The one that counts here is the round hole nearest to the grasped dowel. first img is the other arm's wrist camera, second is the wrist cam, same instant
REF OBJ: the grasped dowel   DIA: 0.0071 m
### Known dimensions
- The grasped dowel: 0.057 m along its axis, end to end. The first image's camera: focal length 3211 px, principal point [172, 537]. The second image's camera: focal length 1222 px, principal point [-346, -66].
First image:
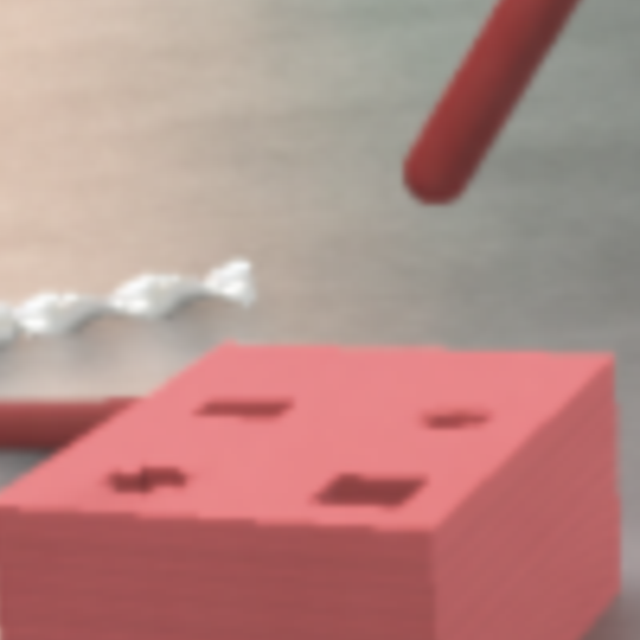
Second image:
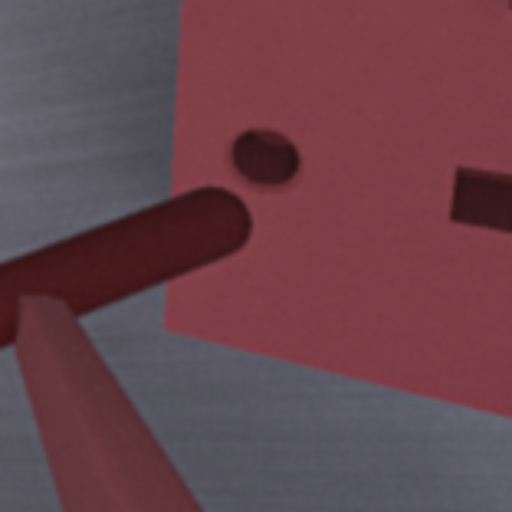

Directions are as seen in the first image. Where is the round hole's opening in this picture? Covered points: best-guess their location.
[454, 416]
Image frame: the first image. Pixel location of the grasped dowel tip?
[419, 199]
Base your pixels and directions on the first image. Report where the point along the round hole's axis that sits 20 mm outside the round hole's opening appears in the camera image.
[444, 232]
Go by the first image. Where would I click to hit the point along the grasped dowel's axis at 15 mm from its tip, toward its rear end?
[493, 76]
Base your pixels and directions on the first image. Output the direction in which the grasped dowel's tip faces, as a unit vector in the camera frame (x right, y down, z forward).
[-0.46, 0.77, 0.43]
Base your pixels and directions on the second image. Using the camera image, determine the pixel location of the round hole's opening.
[264, 160]
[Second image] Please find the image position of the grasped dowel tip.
[238, 211]
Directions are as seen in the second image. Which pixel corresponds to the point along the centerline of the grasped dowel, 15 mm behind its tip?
[124, 256]
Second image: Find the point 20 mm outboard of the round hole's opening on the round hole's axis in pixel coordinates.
[237, 239]
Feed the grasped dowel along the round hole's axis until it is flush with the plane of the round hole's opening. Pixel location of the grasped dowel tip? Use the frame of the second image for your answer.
[272, 115]
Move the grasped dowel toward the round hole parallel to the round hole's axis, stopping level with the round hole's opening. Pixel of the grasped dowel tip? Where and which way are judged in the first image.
[431, 431]
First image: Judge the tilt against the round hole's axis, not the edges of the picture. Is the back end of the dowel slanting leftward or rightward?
It slants rightward.
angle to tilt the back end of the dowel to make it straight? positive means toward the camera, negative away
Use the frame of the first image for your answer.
-10°
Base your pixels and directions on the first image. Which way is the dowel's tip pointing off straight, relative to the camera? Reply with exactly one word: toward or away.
away
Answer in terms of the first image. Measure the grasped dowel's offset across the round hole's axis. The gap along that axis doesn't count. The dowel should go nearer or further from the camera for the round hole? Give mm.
Further, 5.4 mm.
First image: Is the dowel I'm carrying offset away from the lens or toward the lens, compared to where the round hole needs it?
It's offset toward the lens.
